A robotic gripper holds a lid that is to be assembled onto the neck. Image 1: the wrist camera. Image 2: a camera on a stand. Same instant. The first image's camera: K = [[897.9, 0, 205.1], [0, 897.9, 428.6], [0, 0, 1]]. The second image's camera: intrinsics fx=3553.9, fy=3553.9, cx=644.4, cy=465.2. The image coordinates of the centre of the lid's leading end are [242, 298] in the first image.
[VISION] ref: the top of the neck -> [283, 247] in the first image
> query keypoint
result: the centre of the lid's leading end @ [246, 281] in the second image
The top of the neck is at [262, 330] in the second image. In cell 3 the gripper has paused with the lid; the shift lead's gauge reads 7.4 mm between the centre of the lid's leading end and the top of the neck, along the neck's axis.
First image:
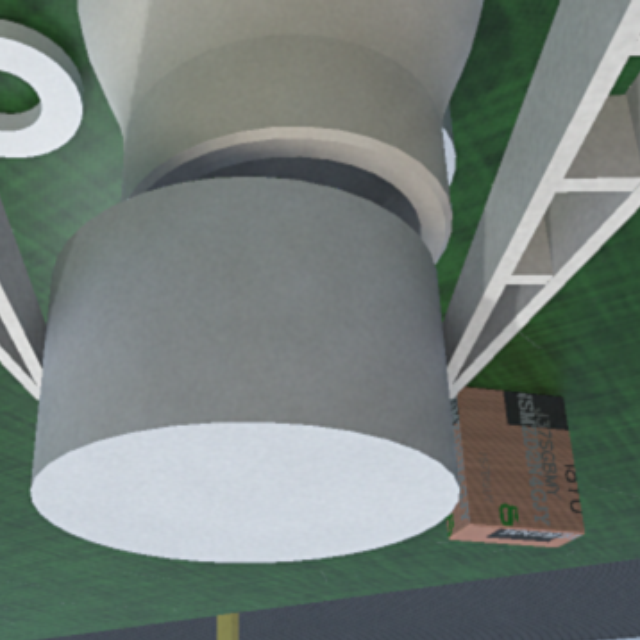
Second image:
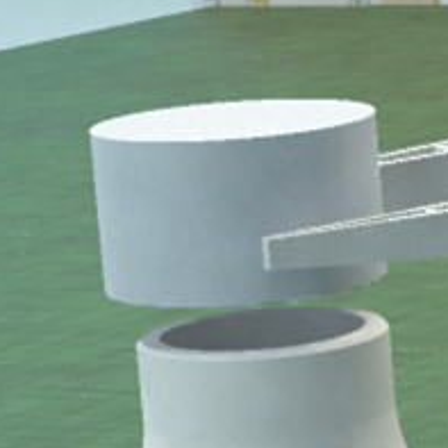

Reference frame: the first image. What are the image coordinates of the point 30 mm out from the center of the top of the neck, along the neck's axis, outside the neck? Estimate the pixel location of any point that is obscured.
[288, 472]

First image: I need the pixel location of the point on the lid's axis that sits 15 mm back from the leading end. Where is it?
[242, 410]

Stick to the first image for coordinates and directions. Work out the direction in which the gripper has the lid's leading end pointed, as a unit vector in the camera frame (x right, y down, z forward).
[0.01, -0.92, 0.40]

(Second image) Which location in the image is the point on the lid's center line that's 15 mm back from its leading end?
[239, 191]

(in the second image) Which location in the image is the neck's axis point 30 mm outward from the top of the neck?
[246, 147]

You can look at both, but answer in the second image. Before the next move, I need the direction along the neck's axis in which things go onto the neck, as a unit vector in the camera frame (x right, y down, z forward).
[0.06, 0.97, 0.23]

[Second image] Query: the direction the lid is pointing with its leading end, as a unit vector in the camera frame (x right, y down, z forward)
[0.06, 0.97, 0.23]

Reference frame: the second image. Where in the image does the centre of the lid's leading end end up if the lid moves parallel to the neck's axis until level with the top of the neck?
[250, 325]

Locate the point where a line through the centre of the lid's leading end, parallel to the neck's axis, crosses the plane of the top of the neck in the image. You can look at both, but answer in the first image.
[242, 248]

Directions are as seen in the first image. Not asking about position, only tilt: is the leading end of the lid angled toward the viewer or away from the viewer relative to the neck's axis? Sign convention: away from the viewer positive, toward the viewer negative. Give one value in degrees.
0

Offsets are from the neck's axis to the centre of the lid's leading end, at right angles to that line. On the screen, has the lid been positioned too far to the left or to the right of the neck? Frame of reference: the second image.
It has been positioned too far to the left.

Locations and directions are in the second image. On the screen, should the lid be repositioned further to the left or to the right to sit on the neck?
It should be repositioned further to the right.
